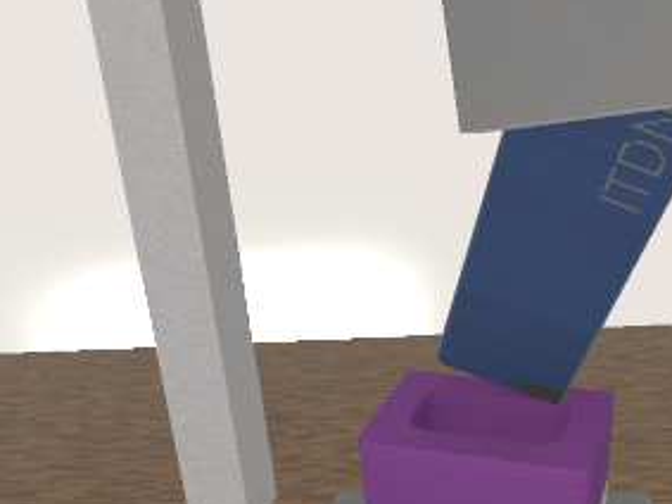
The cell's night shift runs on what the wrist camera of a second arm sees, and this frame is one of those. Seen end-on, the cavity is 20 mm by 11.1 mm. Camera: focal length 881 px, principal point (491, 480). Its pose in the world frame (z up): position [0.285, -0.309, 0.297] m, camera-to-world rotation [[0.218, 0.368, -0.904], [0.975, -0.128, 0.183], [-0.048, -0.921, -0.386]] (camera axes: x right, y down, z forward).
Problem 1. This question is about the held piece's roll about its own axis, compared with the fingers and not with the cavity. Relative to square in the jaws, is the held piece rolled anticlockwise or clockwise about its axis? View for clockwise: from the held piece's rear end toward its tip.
Anticlockwise

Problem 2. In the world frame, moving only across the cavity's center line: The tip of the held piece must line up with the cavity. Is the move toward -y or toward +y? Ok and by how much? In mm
-y, 4 mm

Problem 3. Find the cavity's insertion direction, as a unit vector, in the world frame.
[-0.18, 0.00, -0.98]

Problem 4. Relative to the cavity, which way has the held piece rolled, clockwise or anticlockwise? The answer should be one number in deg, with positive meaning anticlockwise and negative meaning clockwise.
3

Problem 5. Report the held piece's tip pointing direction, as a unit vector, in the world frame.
[-0.64, -0.13, -0.76]

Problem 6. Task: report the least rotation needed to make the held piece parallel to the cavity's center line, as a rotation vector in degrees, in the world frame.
[8, -29, -1]

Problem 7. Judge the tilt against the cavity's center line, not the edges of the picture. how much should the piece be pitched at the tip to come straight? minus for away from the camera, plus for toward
+27°

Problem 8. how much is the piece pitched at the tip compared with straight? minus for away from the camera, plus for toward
-27°

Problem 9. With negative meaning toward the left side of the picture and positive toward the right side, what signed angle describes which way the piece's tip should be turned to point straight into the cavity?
+14°

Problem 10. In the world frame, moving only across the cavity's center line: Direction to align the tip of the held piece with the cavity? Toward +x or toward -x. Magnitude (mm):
+x, 7 mm

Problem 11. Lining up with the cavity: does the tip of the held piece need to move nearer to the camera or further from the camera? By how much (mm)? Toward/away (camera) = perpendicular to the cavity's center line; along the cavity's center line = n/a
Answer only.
Nearer, 7 mm

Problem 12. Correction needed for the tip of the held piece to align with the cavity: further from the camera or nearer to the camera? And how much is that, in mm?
Nearer, 7 mm

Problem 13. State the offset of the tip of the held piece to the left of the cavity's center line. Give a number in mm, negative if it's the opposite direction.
-2
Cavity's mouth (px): (491, 415)
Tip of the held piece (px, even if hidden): (505, 360)
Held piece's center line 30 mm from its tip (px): (575, 189)
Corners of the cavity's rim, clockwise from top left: (430, 388), (575, 404), (559, 446), (403, 427)
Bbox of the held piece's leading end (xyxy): [437, 317, 570, 405]
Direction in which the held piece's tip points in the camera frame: [-0.23, 0.48, 0.85]
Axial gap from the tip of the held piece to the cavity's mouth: 4 mm
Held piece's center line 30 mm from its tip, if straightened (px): (505, 121)
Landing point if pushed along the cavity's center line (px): (505, 388)
